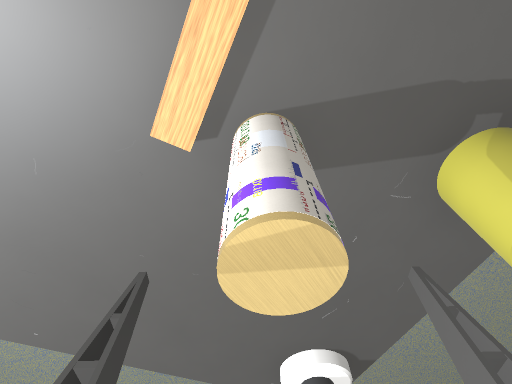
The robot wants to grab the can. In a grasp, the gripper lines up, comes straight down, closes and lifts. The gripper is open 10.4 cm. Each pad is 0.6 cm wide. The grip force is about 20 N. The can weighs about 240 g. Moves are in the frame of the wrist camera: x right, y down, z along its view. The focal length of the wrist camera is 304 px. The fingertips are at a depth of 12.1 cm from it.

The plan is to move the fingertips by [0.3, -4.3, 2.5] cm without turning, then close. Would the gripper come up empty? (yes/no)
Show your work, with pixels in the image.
Open fingertips: [172, 171] and [389, 167]
Their height above the table: 9.2 cm
Way in: clear.
The fingers overlap it by 4.2 cm from their tips.
They meet a corner or a slope.
That's too steep for friction to hold.
Answer: yes
